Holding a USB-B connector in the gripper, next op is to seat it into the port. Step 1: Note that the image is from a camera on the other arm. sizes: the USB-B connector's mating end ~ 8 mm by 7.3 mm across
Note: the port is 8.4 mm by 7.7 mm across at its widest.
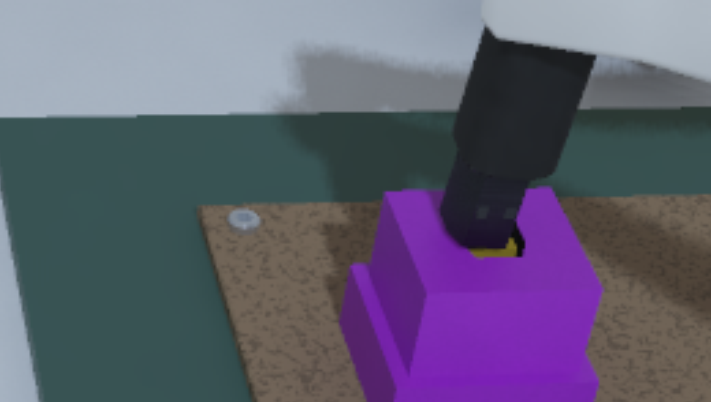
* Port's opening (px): (491, 238)
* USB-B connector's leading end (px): (476, 231)
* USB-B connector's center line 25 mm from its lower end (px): (533, 60)
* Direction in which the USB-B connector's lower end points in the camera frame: [-0.14, 0.72, 0.68]
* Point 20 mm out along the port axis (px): (524, 100)
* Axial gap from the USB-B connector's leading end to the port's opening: 0.7 mm
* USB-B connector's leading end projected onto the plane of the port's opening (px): (475, 235)

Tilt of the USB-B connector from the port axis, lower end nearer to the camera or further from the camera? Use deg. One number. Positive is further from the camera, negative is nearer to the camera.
+1

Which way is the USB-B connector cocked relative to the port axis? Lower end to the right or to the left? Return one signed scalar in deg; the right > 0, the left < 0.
-4

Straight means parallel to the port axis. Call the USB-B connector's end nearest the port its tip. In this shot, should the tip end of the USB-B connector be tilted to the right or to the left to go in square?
It should be tilted to the right.
